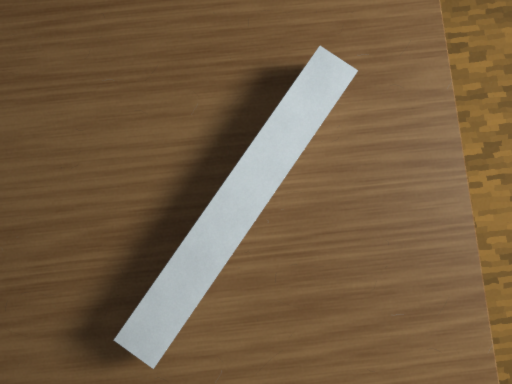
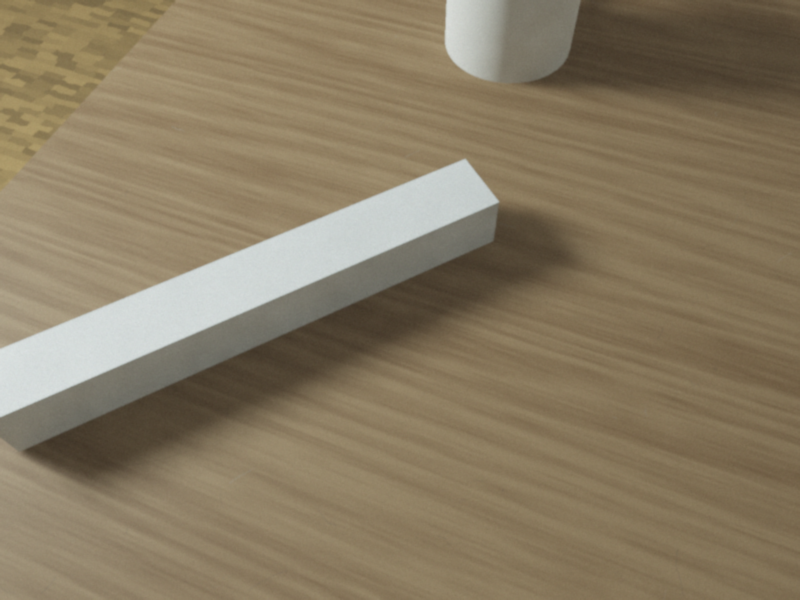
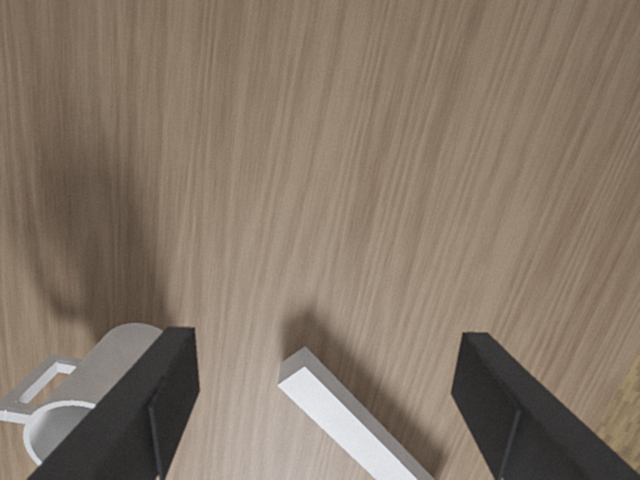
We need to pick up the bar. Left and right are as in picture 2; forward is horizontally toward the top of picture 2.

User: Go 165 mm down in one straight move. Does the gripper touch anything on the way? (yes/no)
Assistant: no
